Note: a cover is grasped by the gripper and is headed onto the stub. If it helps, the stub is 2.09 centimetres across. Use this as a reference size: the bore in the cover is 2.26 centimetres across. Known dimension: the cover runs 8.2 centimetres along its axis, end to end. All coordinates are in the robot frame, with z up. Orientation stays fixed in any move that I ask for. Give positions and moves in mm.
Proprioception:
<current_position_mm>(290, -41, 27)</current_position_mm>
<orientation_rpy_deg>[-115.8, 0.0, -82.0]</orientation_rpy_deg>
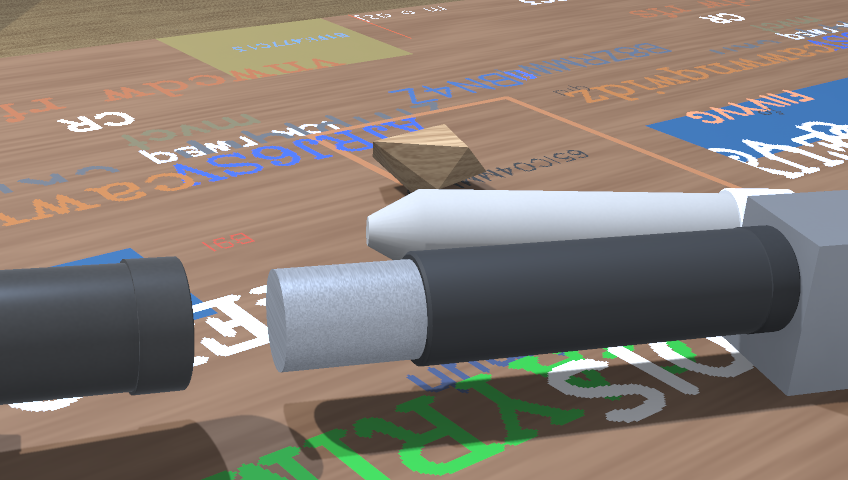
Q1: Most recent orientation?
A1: [-115.8, 0.0, -82.0]
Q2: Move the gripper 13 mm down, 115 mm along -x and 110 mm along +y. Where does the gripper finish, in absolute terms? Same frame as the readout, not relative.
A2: (175, 69, 14)
